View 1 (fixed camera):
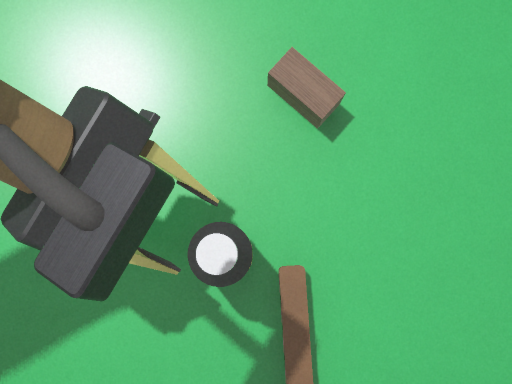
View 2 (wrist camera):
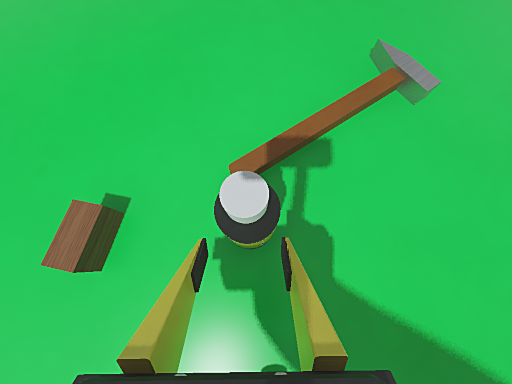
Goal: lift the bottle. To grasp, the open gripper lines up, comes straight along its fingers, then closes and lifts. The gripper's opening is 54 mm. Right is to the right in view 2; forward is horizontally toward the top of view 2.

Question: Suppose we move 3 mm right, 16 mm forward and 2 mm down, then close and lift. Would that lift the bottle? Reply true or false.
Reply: true

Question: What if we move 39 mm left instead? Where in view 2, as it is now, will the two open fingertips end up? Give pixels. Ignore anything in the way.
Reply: [154, 246] and [228, 245]

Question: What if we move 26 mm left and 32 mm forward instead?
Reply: [177, 204] and [246, 203]

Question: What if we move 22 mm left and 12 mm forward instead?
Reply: [179, 230] and [251, 229]

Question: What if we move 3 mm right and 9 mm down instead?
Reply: [213, 247] and [283, 246]

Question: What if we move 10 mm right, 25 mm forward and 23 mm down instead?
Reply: [227, 218] and [289, 217]

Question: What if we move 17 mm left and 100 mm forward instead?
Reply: [196, 129] and [257, 128]

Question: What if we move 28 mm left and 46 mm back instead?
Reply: [160, 317] and [241, 316]

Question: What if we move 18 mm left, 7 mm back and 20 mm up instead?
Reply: [170, 256] and [256, 254]
